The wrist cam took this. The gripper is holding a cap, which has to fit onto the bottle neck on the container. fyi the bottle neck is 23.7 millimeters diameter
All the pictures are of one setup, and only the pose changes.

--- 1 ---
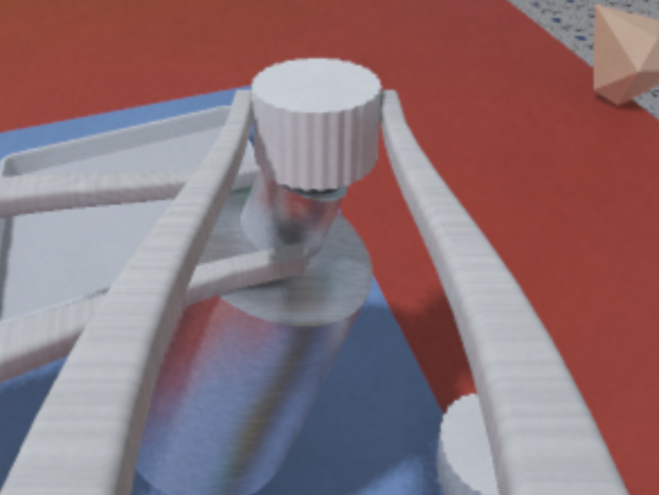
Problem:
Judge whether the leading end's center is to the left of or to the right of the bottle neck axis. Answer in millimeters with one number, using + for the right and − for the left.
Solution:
0.5
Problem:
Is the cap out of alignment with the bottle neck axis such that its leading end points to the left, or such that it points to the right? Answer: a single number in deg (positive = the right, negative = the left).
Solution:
19.7
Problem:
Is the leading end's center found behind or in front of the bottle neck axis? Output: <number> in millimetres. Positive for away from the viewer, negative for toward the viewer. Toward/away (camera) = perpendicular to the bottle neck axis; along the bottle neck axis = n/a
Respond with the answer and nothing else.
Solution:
-1.9

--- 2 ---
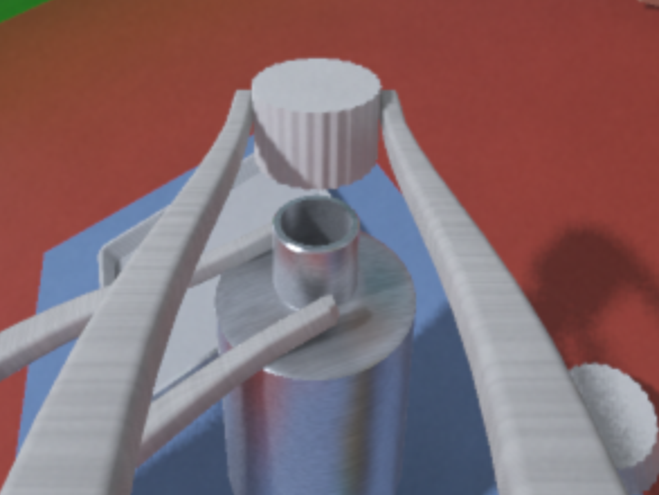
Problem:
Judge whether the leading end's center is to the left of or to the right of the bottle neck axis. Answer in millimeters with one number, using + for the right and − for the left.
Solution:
0.0
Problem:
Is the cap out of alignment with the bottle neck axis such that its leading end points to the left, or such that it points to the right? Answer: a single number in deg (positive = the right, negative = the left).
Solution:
0.0
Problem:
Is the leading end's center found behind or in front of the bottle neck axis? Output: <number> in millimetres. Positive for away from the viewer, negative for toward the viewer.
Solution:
0.0

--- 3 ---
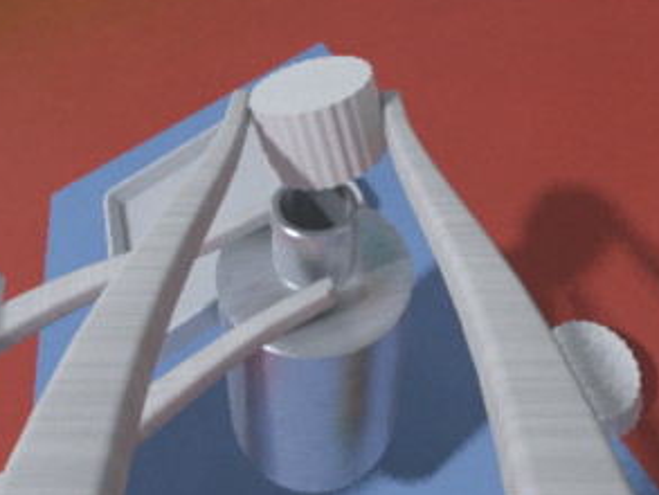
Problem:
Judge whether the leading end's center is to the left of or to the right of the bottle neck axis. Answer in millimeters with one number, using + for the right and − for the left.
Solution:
3.5
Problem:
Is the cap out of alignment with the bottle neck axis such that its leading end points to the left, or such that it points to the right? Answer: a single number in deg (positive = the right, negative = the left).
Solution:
14.4
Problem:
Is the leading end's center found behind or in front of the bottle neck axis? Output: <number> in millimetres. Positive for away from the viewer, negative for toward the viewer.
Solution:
0.7

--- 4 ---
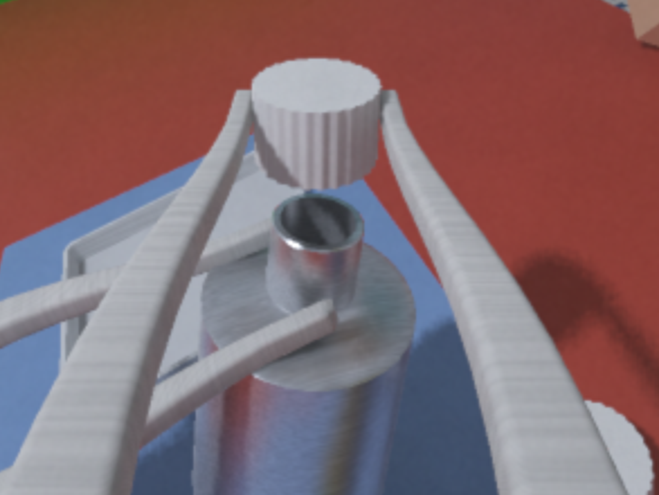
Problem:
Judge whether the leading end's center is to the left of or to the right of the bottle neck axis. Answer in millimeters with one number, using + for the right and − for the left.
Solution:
-2.5
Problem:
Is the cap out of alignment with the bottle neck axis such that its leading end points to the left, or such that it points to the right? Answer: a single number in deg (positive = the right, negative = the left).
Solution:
5.4
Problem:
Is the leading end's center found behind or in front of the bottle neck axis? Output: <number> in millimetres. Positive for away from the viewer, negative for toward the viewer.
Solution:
6.9

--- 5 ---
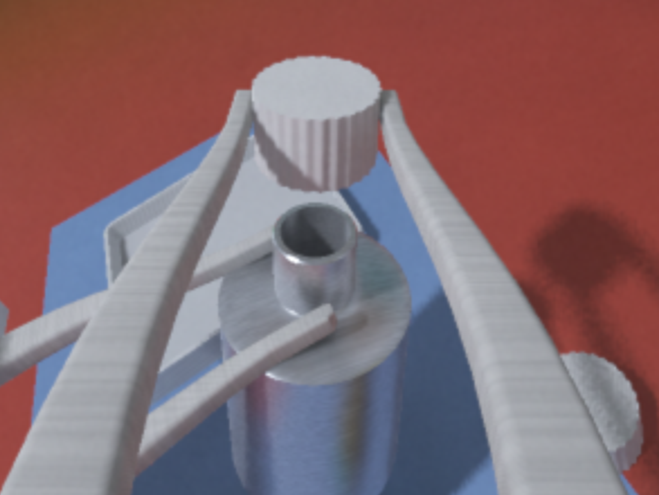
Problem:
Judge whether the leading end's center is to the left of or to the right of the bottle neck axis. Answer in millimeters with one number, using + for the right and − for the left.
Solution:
0.3
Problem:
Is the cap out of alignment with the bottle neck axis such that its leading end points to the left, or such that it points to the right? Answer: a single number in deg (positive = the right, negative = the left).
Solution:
-0.1
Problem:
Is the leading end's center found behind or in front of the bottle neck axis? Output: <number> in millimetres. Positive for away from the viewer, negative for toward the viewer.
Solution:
0.2

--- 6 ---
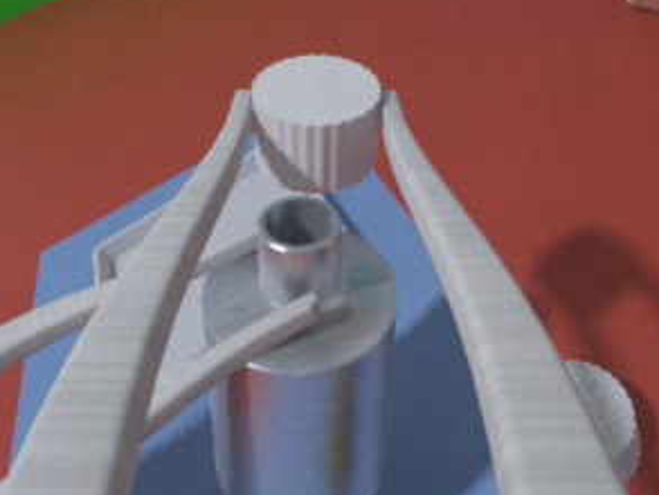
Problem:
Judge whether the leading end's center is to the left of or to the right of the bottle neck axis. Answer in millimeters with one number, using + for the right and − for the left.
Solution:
4.5
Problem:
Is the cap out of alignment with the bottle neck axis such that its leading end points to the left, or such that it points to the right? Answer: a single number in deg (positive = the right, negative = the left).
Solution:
0.1
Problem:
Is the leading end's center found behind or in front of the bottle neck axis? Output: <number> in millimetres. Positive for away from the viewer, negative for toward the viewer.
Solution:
-1.8
